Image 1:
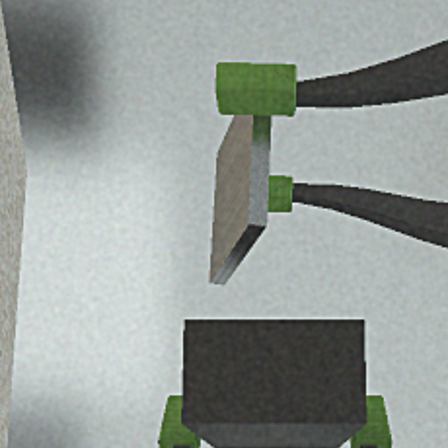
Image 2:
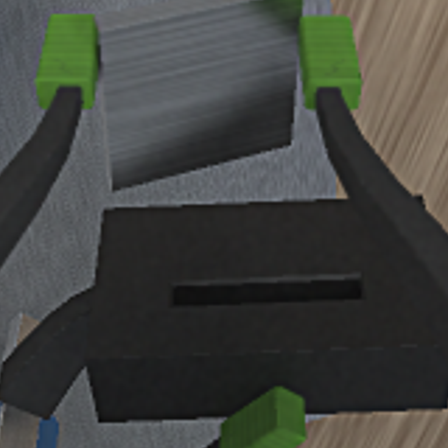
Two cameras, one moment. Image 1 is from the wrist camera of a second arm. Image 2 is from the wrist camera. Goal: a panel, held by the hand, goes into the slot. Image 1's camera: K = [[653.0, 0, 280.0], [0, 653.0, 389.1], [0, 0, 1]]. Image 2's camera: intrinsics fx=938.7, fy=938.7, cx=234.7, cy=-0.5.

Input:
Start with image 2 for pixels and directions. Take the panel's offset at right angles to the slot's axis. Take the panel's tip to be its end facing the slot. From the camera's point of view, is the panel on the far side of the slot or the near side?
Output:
The far side

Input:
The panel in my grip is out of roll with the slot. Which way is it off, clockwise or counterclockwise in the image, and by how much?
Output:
Counterclockwise, by 19.3°.

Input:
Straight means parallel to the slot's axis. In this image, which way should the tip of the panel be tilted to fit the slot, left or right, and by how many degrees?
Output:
Right, 3.5 degrees

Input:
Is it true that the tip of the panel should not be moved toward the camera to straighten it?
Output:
No

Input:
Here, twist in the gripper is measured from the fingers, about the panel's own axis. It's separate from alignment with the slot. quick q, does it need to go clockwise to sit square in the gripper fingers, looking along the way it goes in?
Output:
yes

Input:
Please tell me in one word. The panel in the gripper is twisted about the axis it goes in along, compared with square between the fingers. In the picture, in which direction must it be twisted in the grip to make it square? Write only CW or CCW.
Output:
CW

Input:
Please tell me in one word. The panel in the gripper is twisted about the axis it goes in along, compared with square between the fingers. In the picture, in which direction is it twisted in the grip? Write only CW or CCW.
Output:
CCW

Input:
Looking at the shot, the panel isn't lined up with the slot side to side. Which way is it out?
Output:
Left

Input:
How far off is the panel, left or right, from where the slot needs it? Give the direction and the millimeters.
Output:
10.8 mm left
